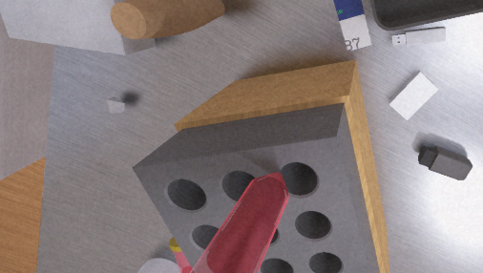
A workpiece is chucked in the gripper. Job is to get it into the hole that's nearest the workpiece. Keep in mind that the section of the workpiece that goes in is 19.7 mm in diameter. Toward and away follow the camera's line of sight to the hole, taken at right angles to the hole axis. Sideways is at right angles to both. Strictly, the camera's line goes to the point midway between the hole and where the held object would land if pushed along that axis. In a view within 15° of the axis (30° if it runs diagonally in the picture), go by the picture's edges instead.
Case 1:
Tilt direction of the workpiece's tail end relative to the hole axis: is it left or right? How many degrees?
left, 1°
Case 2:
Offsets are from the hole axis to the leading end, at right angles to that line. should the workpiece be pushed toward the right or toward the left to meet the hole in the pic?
toward the right
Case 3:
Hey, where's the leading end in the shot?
x=277, y=176
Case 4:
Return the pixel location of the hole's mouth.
x=297, y=180
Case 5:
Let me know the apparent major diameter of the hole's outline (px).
40 px
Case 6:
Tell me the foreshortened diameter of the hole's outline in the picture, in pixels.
32 px
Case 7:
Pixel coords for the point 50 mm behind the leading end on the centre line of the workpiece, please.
x=244, y=238
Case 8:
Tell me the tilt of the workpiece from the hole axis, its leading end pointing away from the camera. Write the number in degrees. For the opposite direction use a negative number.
2
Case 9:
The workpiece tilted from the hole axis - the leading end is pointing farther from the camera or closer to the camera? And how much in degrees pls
farther, 2°
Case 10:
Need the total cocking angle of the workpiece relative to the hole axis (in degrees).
2°
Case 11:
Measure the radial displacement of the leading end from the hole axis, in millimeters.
10.5 mm
